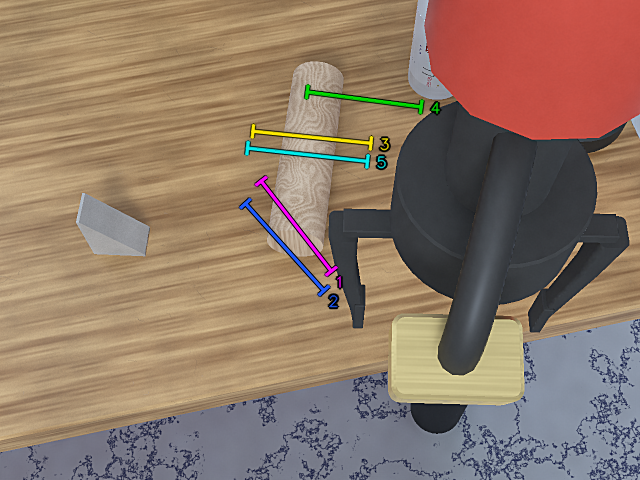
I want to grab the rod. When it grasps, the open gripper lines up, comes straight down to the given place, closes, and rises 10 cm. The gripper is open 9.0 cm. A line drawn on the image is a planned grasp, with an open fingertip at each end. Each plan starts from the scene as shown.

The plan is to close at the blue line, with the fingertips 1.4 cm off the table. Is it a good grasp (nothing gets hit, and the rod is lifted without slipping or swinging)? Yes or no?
No

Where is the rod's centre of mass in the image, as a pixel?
[307, 156]

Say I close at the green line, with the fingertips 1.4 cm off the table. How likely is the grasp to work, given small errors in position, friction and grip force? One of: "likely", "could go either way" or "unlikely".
unlikely

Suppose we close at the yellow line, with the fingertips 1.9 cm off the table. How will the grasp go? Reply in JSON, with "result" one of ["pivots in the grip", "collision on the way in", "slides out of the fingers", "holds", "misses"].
{"result": "holds"}
